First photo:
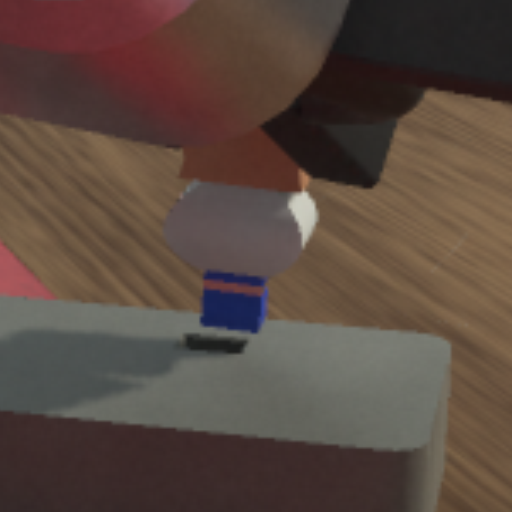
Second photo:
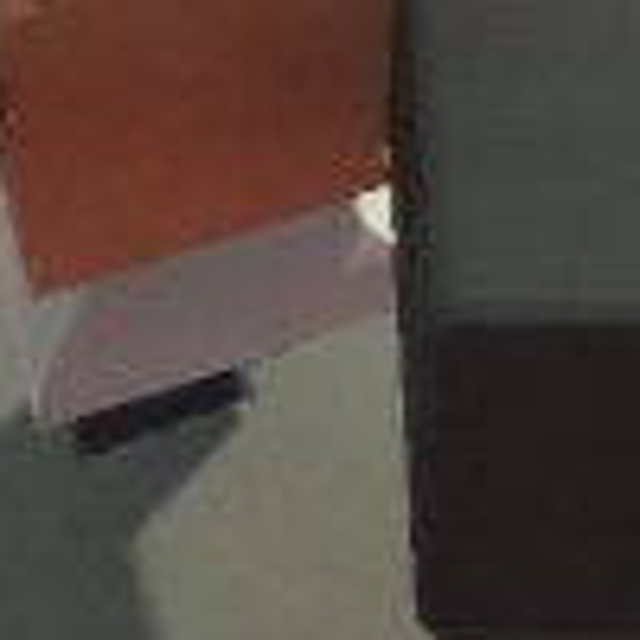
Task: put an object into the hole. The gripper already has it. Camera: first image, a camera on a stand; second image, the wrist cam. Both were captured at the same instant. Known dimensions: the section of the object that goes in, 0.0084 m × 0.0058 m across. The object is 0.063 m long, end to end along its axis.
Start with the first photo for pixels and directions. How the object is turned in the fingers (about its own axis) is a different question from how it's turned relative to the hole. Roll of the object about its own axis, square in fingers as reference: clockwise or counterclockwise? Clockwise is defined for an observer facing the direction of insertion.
Counterclockwise
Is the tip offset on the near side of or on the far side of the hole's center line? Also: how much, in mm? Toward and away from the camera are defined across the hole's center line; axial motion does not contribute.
0 mm
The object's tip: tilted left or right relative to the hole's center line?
Left
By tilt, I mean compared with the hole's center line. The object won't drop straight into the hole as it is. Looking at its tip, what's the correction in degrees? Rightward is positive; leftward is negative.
+3°
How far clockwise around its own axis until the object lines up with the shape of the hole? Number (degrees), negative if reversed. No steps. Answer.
0
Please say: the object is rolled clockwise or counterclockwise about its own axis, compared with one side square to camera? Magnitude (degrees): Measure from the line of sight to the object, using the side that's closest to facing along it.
Clockwise, 8 degrees
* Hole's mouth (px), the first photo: [211, 343]
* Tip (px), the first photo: [232, 324]
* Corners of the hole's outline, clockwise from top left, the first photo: [184, 333], [246, 339], [239, 353], [176, 347]
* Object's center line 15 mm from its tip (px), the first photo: [241, 223]
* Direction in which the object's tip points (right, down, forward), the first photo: [-0.05, 0.98, 0.19]
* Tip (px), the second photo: [195, 327]
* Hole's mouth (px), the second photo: [147, 367]
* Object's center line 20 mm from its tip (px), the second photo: [186, 159]
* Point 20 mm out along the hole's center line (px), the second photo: [114, 216]
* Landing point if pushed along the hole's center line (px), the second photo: [199, 349]
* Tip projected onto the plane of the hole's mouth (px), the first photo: [231, 345]
